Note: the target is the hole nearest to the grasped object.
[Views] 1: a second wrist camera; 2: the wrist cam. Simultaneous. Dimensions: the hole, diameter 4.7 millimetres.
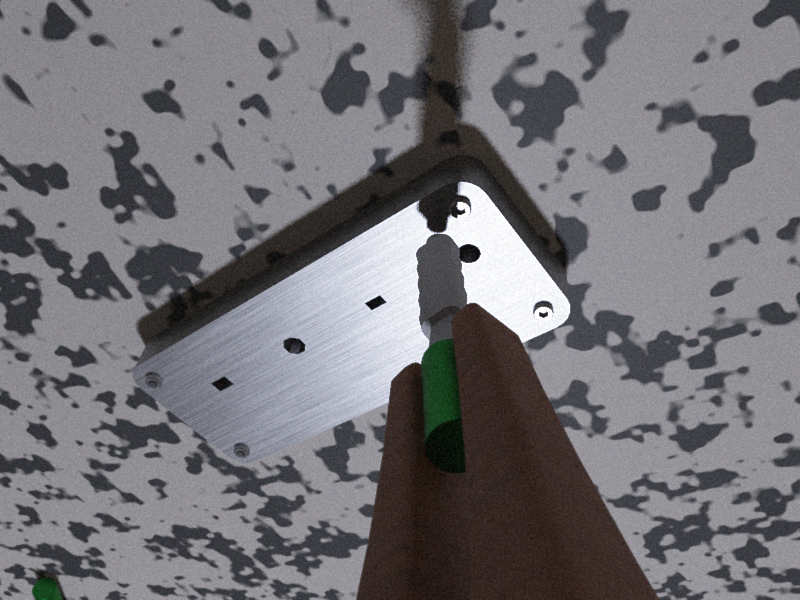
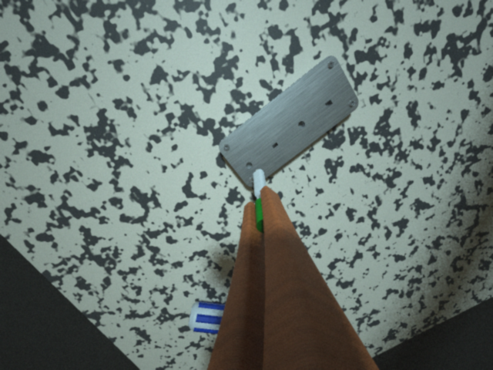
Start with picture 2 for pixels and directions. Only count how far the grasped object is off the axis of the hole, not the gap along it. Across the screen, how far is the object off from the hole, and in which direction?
6.2 mm to the right

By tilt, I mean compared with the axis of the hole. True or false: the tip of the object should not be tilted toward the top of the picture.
True

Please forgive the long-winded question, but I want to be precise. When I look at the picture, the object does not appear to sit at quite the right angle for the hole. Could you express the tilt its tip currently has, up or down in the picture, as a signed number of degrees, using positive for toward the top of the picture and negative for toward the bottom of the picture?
+12.7°

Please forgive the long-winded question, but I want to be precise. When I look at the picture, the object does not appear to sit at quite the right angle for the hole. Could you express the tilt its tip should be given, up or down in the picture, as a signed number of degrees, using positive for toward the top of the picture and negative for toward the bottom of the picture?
-12.7°

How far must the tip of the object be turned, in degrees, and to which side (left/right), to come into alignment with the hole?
5.7 degrees, left

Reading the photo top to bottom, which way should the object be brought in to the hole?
Toward the top

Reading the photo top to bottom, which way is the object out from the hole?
Toward the bottom
